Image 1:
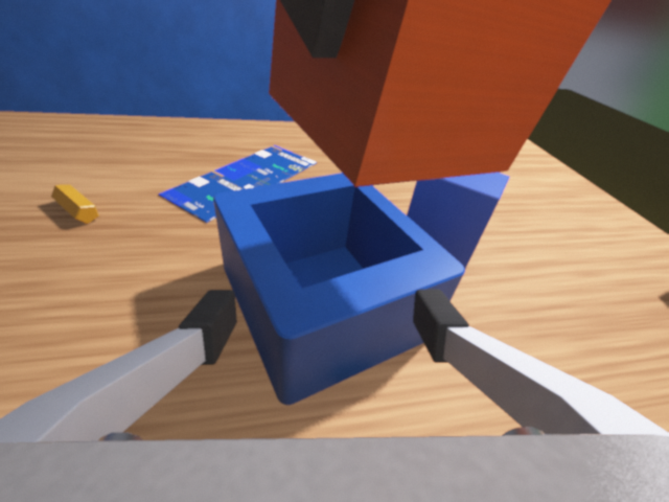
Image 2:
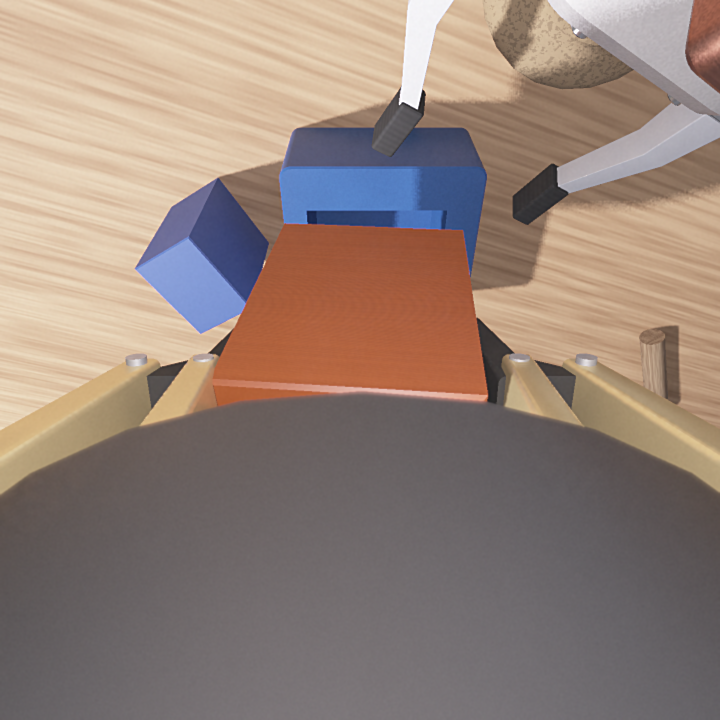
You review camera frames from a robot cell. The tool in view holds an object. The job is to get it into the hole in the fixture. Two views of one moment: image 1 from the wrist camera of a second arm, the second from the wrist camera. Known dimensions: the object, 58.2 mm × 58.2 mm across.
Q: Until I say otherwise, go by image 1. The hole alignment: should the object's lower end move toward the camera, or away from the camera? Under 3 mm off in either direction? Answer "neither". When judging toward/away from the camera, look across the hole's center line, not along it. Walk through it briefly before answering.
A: Image 1: leading end at [383, 133], hole at [333, 226]
Image 2: leading end at [371, 301], hole at [375, 270]
Let g be the gap along the axis, d the offset away from image 1's camera, and s the offset to the right in image 1
s ≈ 13.4 mm
In image 1 it looks 32.2 mm out along the axis: 0.81 g + 0.59 d - 0.03 s = 32.2
In image 2 it looks -1.8 mm across the axis (right is positive): -0.62 d - 0.78 s = -1.8
Solving: g = 50.4 mm, d = -14.0 mm
Answer: away

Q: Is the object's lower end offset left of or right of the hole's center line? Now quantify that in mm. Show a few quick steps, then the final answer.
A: Leading end at [383, 133], hole at [333, 226]
Gap along the axis ≈ 50.5 mm
Pushed straight in, it lands at [360, 250]
Its miss has a component of 30.2 px right
Scale that way ≈ 2.26 px/mm
Offset = 30.2 / 2.26 = 13.4 mm
Answer: right, 13.4 mm
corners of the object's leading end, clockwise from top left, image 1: [272, 97], [399, 103], [502, 172], [355, 187]
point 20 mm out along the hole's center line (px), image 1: [338, 188]
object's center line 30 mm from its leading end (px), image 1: [416, 27]
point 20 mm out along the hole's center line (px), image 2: [376, 296]
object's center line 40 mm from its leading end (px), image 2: [362, 371]
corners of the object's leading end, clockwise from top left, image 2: [288, 224], [459, 231], [442, 366], [300, 358]
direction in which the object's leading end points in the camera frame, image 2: [0.09, -0.62, 0.78]
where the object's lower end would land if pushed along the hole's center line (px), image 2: [369, 233]
